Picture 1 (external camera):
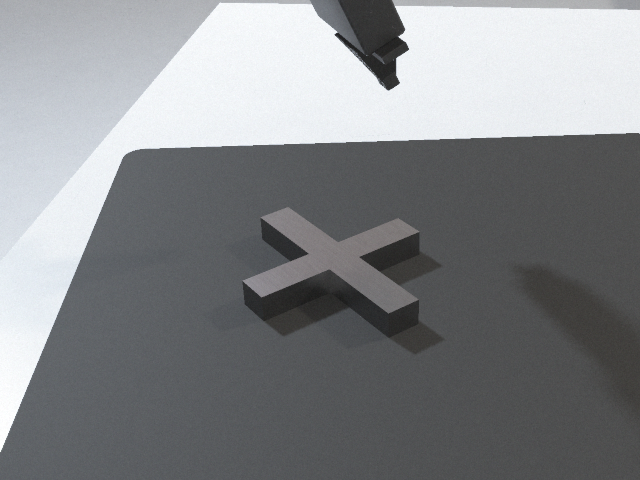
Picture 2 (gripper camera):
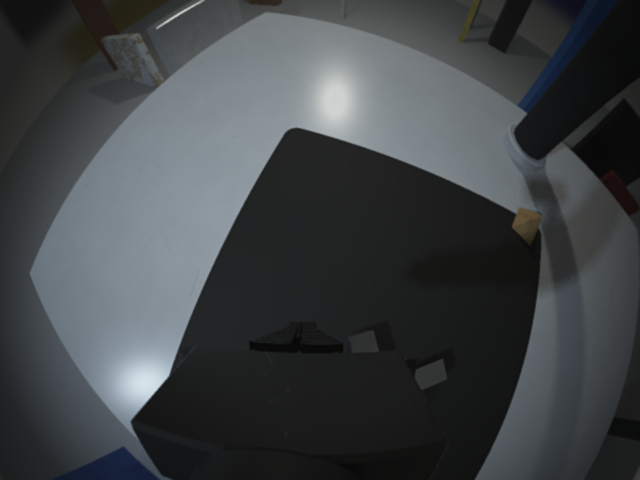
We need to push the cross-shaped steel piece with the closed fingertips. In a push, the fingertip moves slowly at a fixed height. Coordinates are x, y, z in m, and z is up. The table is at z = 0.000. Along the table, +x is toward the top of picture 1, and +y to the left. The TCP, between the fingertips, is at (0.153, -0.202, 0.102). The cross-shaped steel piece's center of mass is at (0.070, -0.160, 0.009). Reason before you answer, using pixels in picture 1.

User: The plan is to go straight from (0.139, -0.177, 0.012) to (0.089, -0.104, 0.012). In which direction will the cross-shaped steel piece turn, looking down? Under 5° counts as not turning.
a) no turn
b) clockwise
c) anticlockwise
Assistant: Center of mass: (334, 267)
Path: (357, 210) to (251, 251)
Looking along the push, its line passes 0.047 m right of the center of mass.
Pushing on the right turns it counterclockwise.
Answer: c
